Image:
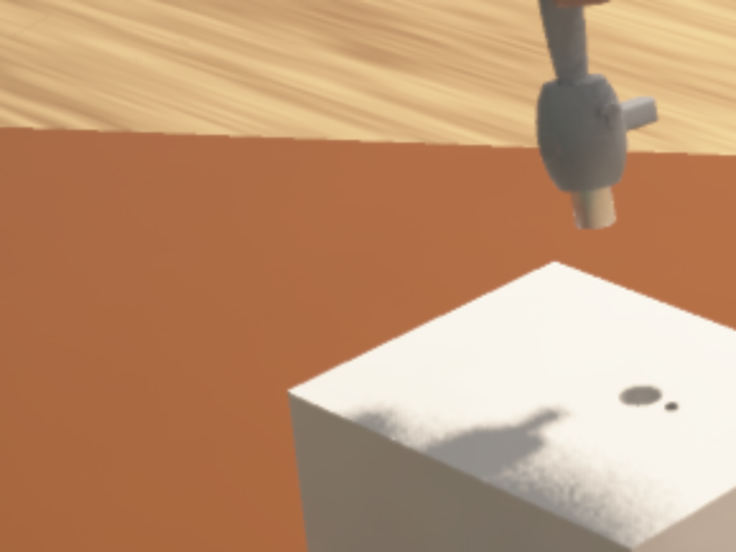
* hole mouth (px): x=640, y=394
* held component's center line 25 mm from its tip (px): x=567, y=43
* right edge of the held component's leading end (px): x=616, y=221
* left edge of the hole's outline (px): x=618, y=396
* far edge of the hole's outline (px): x=639, y=384
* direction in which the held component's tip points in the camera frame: [0.13, 0.96, 0.25]
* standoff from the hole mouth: 2.95 cm
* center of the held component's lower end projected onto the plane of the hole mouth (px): x=608, y=414
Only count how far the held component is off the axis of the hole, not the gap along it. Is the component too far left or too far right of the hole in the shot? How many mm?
Left, 4.6 mm
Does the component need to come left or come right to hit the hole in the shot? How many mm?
Right, 4.6 mm
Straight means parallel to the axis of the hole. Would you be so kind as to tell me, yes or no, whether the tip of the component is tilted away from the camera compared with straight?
No
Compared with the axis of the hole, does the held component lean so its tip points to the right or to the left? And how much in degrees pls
right, 5.1°
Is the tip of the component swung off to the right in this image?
Yes.
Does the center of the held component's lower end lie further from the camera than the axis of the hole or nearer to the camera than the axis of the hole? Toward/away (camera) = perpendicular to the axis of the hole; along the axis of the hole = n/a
nearer
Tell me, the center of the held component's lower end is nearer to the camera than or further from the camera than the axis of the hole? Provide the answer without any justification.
nearer
